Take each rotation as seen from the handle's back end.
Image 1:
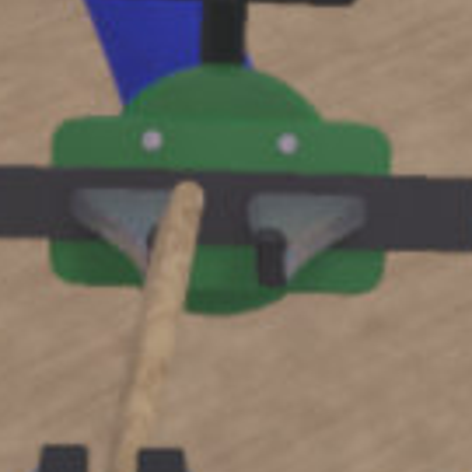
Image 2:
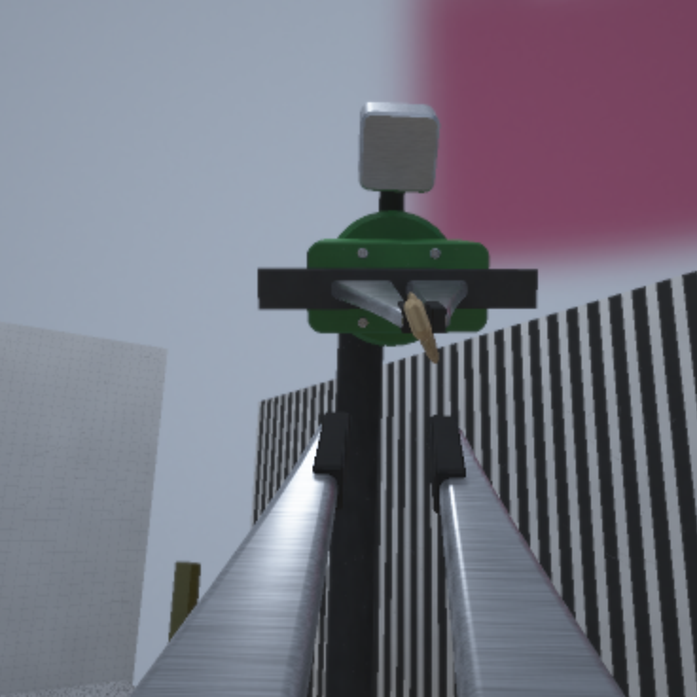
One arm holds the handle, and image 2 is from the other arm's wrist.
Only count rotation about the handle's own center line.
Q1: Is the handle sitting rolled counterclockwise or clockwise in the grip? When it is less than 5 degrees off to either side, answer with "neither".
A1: Clockwise
